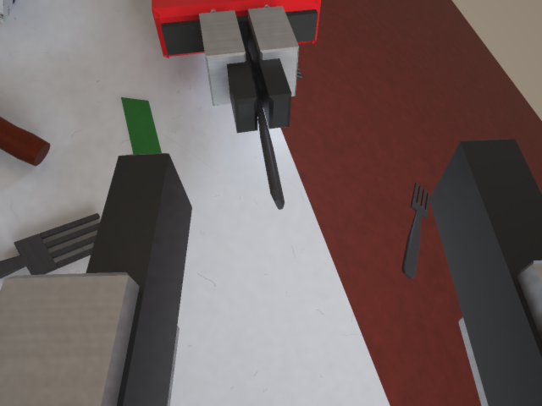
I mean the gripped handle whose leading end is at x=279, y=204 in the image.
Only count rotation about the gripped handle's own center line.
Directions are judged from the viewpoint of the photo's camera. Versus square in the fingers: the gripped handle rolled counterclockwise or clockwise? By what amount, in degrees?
Counterclockwise, 17°
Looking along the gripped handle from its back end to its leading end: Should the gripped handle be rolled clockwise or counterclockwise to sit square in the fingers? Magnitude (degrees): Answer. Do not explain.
Counterclockwise, 17°
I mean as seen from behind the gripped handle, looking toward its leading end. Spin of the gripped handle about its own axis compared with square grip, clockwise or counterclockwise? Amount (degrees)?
Clockwise, 17°
